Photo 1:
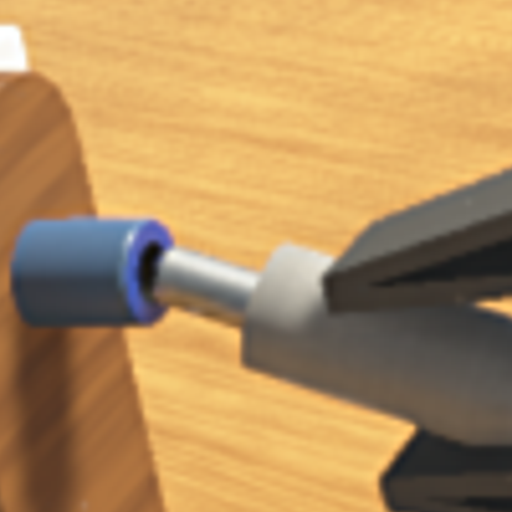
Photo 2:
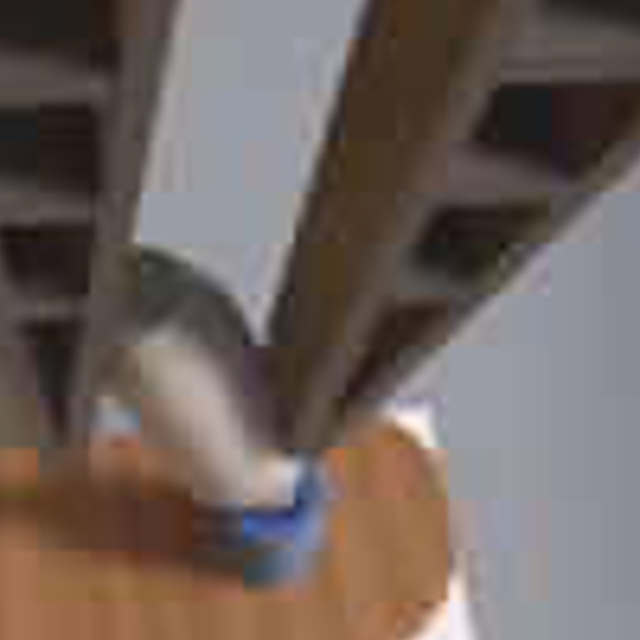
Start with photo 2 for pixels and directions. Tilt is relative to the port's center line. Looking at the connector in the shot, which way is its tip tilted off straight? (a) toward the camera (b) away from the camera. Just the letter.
b

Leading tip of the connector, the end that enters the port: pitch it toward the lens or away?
Toward the lens

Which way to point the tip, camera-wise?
Toward the camera.

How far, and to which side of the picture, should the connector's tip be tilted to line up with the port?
18° to the left

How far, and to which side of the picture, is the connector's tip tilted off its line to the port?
18° to the right
